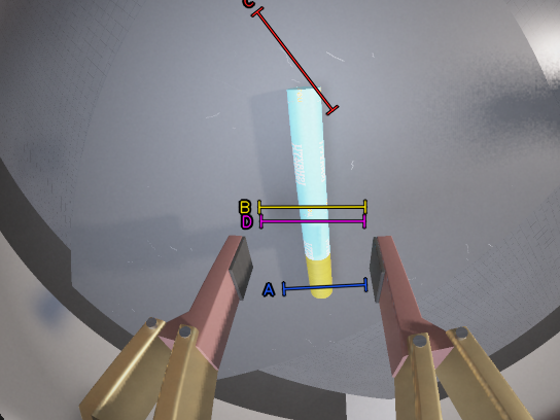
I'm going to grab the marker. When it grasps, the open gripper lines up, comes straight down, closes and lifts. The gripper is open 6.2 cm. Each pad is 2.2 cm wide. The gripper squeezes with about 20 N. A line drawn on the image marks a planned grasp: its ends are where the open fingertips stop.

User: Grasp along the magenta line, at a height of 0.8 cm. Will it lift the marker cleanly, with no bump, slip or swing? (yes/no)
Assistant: yes
